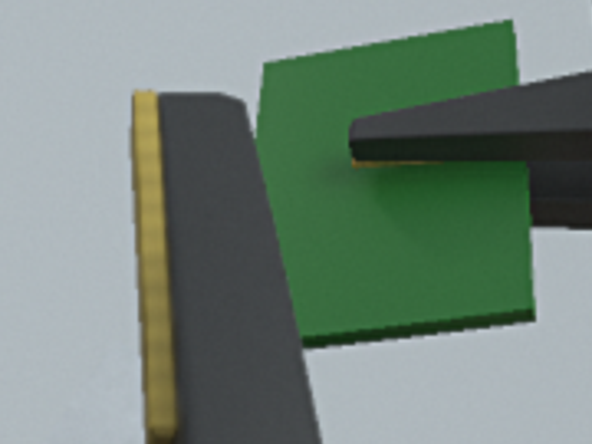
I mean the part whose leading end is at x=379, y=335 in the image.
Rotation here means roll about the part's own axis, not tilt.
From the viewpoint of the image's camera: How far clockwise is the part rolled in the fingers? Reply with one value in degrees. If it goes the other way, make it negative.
-6
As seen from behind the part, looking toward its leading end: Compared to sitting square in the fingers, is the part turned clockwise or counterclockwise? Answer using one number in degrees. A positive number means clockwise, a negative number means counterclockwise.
6
